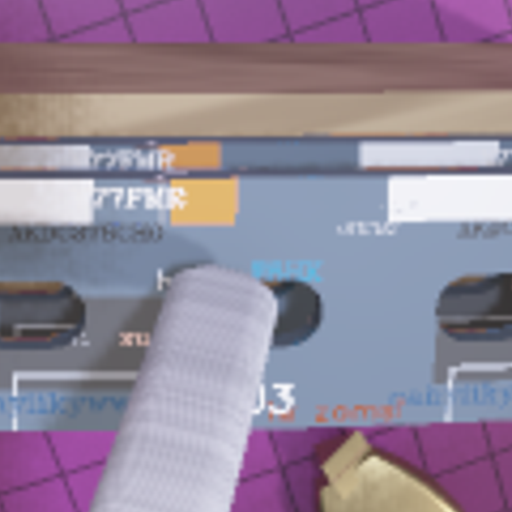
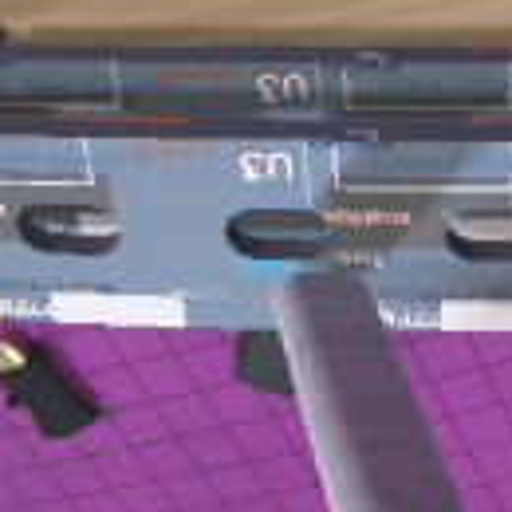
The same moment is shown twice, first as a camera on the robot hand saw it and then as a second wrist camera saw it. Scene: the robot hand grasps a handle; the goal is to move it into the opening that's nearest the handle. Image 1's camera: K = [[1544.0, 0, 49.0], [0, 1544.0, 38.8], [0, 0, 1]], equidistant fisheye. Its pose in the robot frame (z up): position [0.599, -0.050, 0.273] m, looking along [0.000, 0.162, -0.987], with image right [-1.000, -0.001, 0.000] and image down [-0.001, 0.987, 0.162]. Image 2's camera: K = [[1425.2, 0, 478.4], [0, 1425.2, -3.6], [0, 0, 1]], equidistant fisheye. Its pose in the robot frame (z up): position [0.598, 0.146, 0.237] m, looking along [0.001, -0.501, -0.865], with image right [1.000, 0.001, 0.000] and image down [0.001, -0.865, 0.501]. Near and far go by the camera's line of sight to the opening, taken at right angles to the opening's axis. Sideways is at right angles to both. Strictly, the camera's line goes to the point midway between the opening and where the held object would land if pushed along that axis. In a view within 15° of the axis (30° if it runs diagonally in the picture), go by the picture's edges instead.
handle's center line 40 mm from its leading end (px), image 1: (168, 483)
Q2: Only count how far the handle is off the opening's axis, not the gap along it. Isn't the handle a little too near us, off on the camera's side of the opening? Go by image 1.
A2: Yes
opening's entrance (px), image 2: (280, 235)
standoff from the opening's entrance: 4.5 mm
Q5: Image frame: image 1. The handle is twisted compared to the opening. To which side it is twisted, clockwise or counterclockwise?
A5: Clockwise
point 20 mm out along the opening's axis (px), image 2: (263, 332)
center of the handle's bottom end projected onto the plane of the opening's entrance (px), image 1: (224, 272)
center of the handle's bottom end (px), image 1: (227, 283)
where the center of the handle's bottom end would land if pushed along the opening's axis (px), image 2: (320, 266)
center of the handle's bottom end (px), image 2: (318, 286)
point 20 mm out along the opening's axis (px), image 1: (285, 369)
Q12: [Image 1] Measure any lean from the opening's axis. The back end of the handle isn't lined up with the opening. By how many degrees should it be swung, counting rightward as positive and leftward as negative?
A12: +19°
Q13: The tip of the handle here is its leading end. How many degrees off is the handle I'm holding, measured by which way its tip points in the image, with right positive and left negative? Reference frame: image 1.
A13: 19°
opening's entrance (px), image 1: (263, 313)
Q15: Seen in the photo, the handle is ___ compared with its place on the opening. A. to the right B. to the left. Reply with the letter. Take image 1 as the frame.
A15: B
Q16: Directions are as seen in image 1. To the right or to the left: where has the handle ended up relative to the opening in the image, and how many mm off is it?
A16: To the left, 3.0 mm
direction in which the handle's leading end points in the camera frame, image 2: [-0.25, -0.25, 0.93]
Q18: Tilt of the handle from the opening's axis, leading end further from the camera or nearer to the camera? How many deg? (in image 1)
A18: nearer, 9 degrees
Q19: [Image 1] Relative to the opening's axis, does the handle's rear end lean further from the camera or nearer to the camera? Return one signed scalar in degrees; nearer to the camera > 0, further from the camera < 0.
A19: -9
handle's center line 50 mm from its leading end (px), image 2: (387, 482)
